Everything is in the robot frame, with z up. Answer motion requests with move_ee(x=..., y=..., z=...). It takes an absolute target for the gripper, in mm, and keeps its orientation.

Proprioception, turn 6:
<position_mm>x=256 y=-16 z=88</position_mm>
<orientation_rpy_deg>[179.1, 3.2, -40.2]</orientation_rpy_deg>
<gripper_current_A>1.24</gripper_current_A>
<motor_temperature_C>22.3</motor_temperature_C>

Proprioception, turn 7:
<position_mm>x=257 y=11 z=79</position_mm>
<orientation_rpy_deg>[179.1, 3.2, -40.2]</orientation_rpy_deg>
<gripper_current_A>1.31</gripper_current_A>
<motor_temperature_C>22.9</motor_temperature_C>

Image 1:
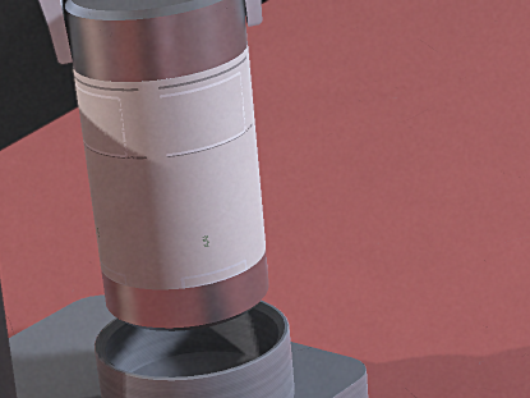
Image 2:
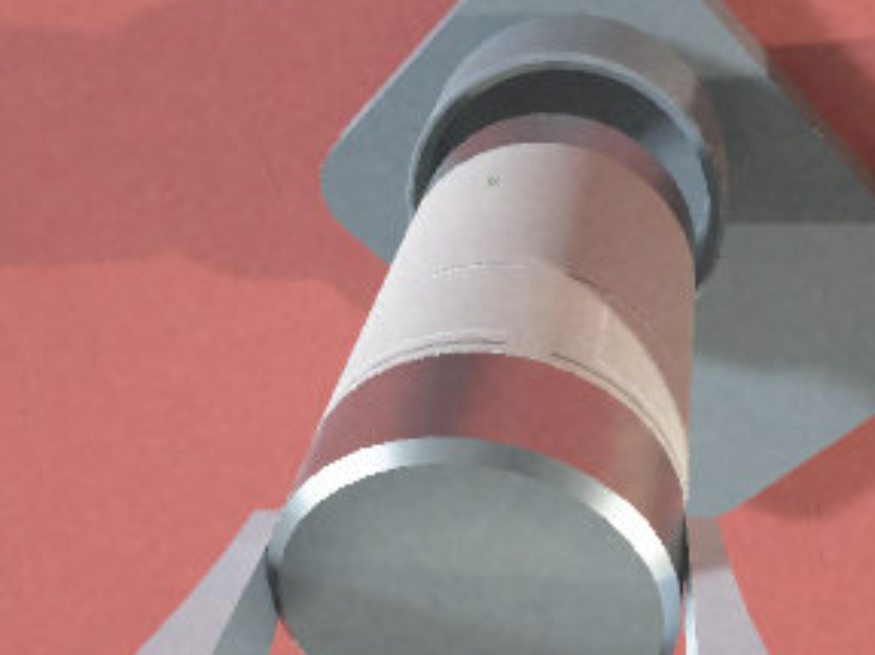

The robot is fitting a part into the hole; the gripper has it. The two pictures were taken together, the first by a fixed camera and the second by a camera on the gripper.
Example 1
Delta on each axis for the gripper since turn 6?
x=1 y=27 z=-9
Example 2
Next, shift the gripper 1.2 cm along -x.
move_ee(x=245, y=11, z=79)
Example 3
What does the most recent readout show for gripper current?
1.31 A
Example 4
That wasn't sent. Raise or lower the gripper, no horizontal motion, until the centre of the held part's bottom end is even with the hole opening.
move_ee(x=257, y=11, z=67)
